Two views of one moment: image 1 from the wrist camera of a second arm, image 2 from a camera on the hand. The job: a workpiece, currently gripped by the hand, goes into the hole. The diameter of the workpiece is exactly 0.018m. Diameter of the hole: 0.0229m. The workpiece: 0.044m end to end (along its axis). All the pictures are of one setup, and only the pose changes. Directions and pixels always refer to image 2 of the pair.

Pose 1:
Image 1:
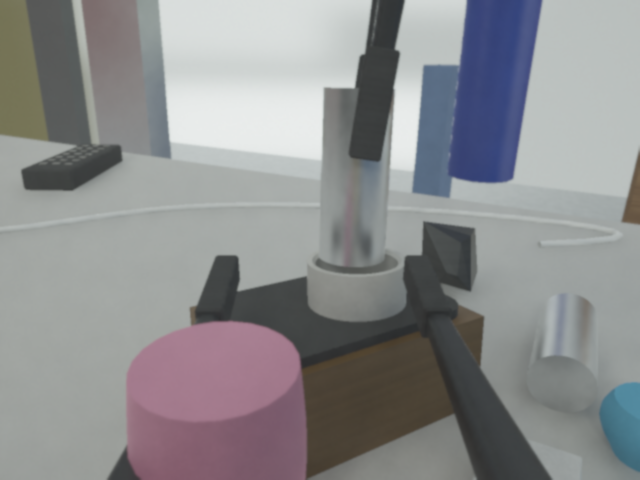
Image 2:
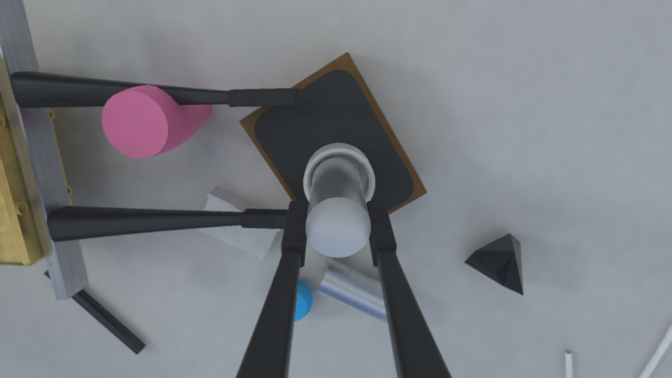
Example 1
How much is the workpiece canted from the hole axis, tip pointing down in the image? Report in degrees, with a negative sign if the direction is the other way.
-3
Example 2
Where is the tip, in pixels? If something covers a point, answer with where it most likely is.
[336, 180]
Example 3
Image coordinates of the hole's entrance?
[339, 183]
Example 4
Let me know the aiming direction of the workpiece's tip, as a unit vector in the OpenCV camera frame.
[-0.01, -0.31, 0.95]
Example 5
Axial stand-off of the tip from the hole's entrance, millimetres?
1 mm

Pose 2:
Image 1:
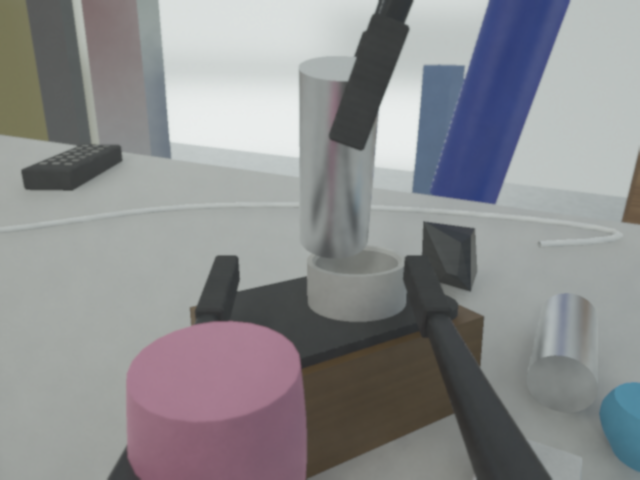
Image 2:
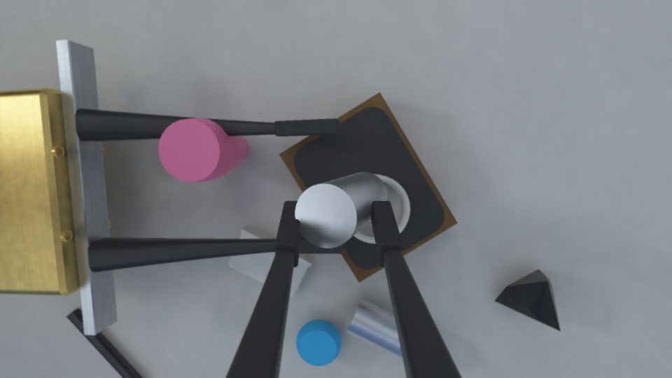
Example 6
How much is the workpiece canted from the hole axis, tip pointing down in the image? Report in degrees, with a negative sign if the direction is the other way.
-3
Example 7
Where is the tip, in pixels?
[364, 195]
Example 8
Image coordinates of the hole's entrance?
[375, 209]
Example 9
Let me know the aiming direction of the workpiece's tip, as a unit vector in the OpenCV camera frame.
[0.31, -0.11, 0.94]
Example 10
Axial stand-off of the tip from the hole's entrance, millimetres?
8 mm

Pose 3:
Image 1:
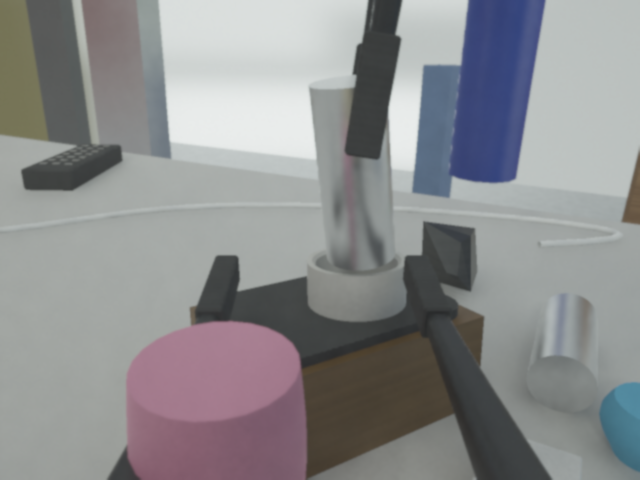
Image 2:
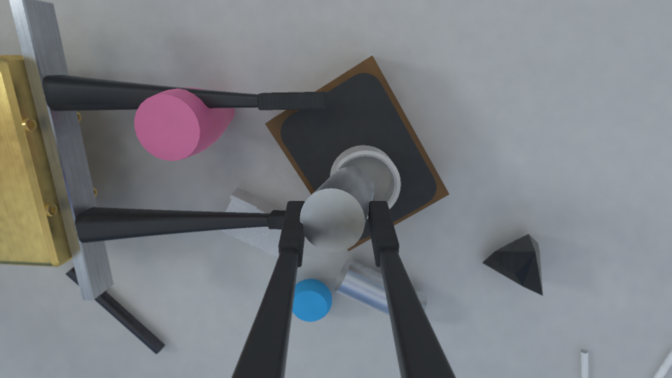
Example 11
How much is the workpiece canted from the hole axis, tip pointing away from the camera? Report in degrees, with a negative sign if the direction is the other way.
7
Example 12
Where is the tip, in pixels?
[350, 190]
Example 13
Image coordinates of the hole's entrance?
[365, 185]
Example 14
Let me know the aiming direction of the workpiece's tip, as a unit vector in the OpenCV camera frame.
[0.15, -0.19, 0.97]
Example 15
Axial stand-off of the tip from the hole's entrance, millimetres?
3 mm

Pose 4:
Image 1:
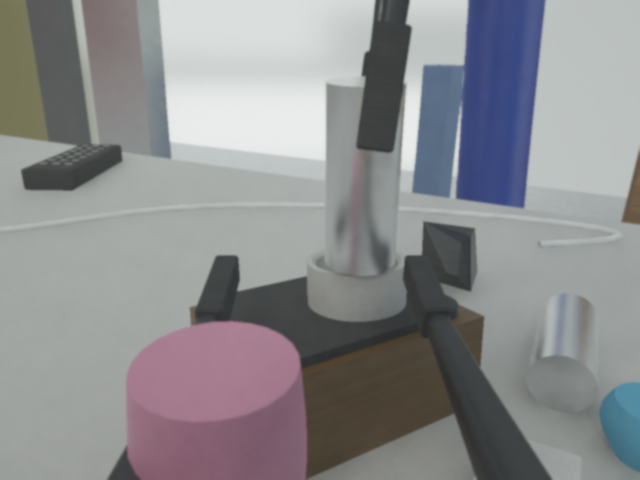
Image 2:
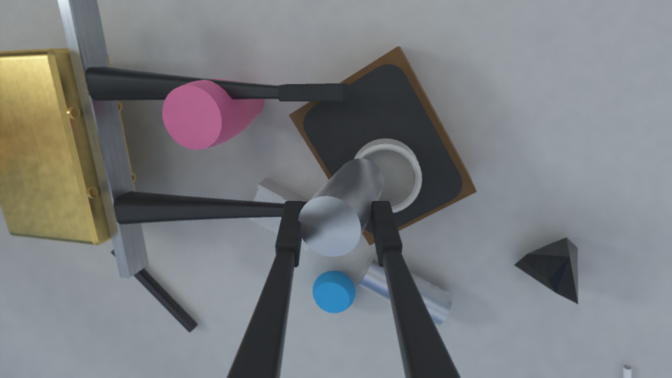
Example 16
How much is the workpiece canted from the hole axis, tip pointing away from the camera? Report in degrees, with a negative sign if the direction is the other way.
-2
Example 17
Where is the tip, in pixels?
[360, 181]
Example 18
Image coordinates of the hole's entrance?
[385, 179]
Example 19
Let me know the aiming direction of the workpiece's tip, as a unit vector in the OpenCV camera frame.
[0.25, -0.30, 0.92]
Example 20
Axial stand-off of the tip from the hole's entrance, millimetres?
3 mm

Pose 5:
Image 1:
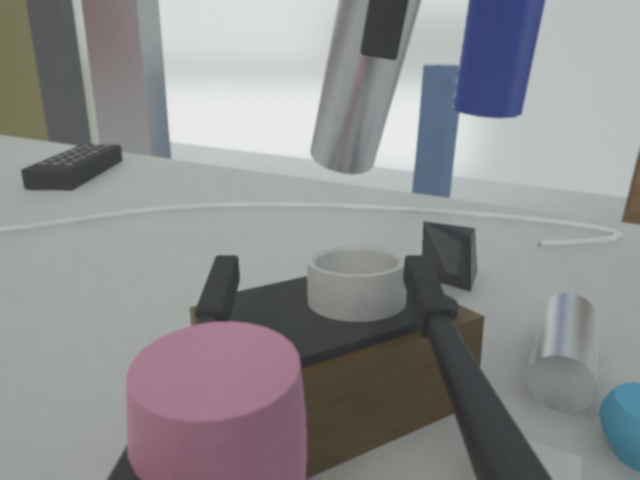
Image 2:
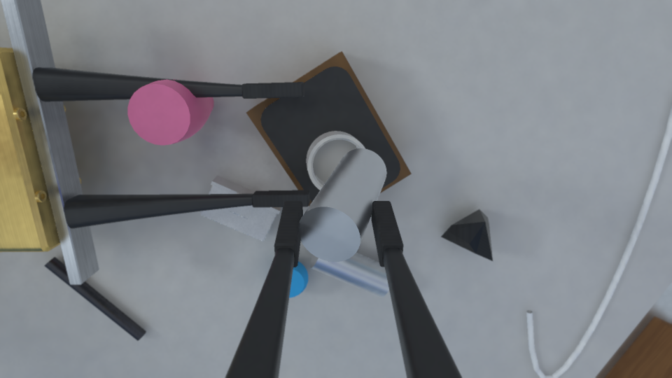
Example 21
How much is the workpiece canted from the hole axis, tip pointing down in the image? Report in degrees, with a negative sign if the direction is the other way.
-12
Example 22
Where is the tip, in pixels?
[362, 171]
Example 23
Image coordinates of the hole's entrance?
[339, 165]
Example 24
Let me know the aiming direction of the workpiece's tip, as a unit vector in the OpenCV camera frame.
[0.27, -0.44, 0.86]
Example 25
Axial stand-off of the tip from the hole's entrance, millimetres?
28 mm
